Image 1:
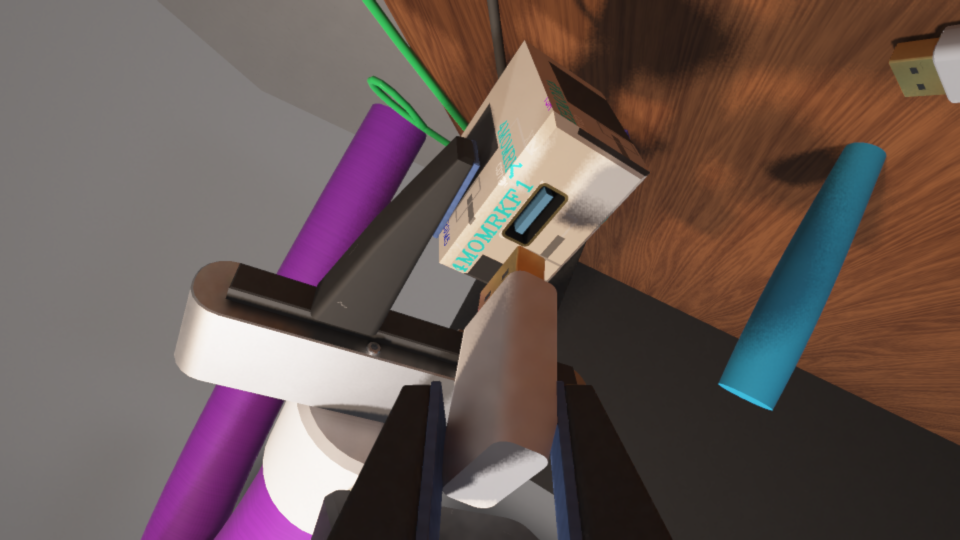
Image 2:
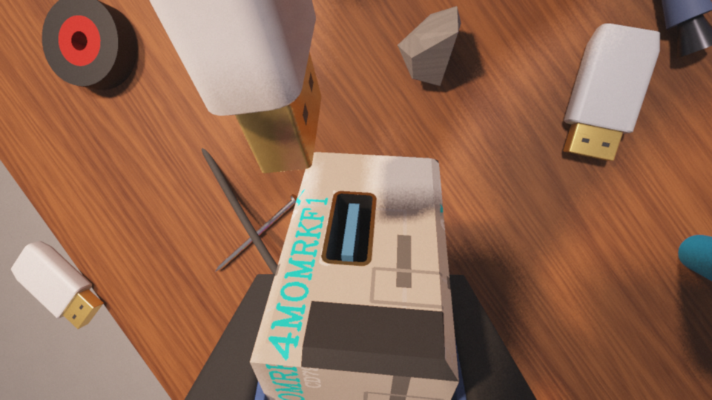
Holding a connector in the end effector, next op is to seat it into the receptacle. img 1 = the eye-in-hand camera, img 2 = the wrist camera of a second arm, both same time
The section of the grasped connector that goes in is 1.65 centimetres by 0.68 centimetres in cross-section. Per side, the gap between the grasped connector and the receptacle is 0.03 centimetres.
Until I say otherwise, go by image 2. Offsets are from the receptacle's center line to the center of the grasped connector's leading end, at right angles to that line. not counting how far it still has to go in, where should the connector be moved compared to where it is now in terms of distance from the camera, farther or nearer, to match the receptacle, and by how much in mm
farther, 2.4 mm

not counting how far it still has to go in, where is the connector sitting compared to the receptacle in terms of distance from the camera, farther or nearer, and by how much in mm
nearer, 2.4 mm

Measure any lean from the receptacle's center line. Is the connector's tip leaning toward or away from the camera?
It's leaning away from the camera.

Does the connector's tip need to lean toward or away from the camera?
It needs to lean toward the camera.

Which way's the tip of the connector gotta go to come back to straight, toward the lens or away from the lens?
Toward

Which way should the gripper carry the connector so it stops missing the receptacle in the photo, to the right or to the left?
It should carry it to the right.

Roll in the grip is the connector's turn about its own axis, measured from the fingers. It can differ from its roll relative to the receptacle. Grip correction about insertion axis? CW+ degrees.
-30°

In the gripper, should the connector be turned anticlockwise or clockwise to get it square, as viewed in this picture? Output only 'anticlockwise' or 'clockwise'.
anticlockwise

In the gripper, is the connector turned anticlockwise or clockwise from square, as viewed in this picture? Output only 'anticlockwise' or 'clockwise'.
clockwise

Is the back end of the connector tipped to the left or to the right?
left

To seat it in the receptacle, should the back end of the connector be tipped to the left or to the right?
right

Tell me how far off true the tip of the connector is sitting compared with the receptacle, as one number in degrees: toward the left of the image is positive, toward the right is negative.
-9°

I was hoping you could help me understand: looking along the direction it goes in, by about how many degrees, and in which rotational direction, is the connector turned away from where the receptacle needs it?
4° counterclockwise
